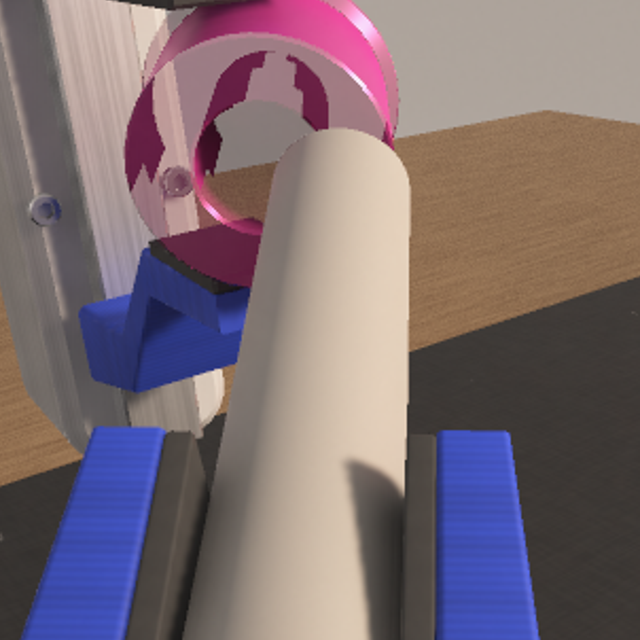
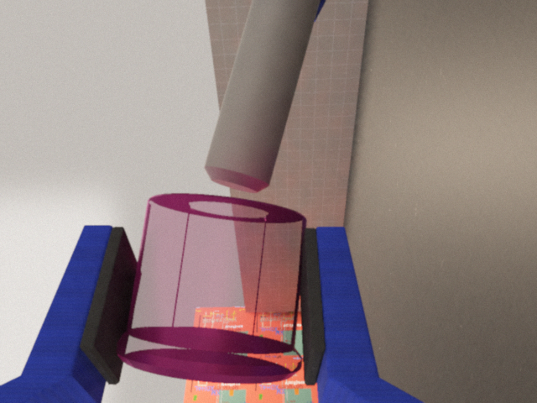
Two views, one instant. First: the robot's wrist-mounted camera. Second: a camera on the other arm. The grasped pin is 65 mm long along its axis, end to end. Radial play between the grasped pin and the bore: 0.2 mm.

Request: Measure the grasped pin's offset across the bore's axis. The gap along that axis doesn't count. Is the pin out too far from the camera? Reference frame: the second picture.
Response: Yes
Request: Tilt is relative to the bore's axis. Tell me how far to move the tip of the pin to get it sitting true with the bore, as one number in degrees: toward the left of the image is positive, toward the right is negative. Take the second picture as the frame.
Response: -8°
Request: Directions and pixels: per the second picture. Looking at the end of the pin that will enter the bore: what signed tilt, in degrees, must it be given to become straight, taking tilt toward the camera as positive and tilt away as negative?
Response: 5°
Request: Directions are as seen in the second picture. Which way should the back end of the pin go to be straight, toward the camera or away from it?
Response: Away from the camera, by 5°.
